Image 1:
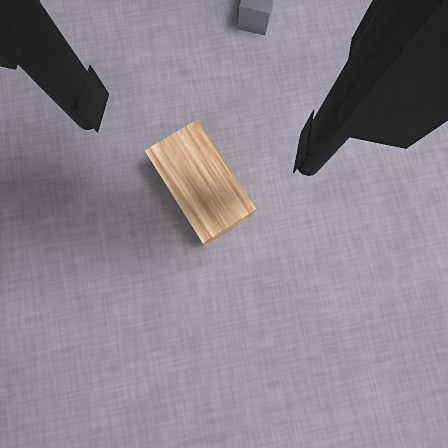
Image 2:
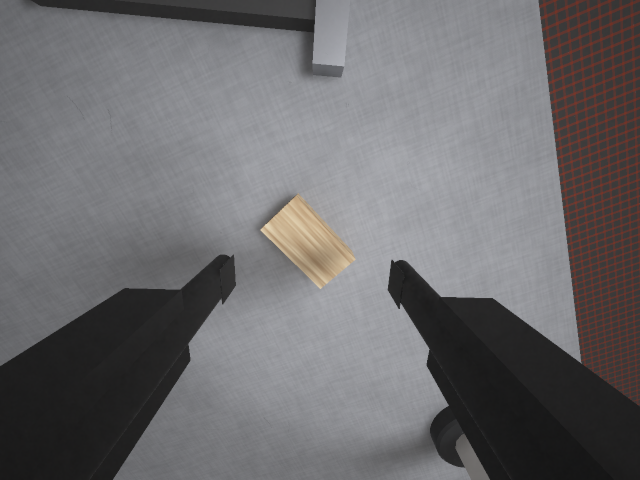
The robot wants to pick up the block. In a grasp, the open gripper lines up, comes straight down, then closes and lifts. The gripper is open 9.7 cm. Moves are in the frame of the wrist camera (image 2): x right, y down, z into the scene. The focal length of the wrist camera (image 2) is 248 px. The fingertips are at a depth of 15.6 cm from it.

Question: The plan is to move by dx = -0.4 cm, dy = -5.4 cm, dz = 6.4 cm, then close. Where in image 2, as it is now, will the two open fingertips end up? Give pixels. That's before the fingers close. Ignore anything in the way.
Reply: (255, 199) and (365, 203)

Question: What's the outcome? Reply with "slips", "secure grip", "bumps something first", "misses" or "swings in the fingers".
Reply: slips

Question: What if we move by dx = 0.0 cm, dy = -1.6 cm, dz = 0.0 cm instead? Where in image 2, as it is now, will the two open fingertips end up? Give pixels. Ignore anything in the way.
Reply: (235, 245) and (389, 250)

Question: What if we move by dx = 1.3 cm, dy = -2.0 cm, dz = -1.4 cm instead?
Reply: (250, 238) and (418, 244)

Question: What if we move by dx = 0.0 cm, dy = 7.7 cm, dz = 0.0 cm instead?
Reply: (235, 394) and (389, 396)

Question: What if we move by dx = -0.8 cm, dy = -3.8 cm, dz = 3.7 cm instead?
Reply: (240, 214) and (365, 219)
